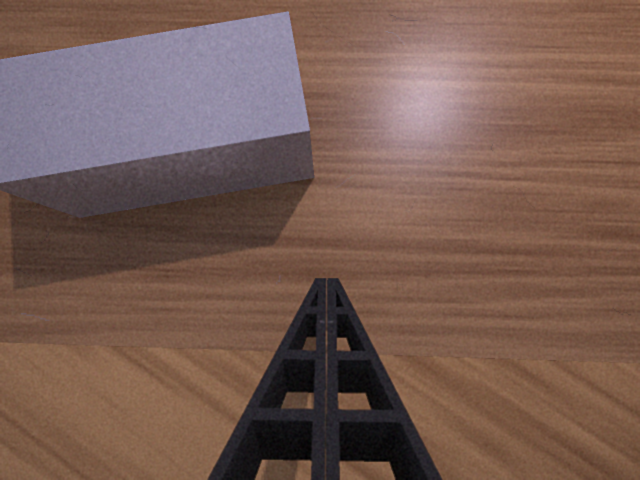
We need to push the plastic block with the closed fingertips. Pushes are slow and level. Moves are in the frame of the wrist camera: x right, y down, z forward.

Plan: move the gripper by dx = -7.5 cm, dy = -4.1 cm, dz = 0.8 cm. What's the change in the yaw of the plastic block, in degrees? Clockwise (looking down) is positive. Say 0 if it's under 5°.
12
